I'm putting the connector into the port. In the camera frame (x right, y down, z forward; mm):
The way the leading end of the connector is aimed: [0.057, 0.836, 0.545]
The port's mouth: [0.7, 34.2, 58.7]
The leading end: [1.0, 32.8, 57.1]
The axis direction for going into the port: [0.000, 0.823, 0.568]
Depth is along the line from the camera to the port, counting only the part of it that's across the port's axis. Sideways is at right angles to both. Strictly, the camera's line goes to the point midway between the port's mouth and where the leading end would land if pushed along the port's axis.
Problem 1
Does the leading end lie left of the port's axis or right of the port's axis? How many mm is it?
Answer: right, 0.3 mm
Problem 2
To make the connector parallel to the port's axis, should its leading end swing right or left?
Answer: left
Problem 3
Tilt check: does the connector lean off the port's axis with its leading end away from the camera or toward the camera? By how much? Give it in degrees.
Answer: toward, 1°
